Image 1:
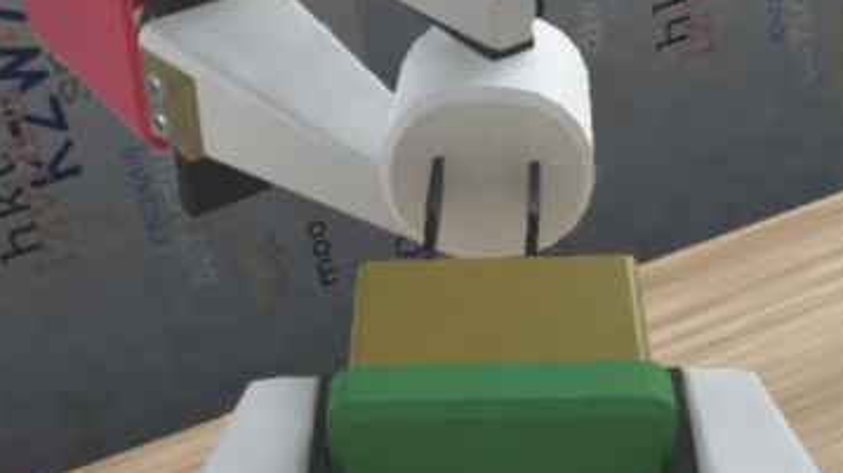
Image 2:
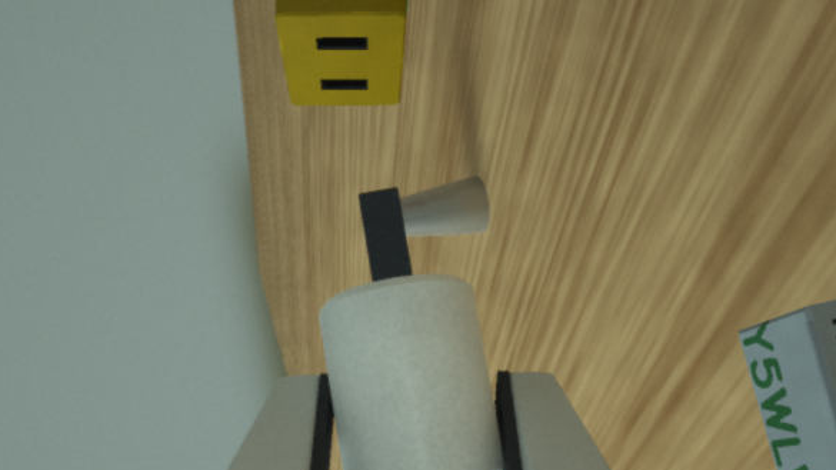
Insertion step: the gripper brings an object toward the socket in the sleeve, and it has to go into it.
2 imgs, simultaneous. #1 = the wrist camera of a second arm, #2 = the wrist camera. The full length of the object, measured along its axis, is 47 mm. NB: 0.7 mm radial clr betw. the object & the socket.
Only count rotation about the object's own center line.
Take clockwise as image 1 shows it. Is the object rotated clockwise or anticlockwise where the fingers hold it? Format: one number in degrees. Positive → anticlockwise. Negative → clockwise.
0
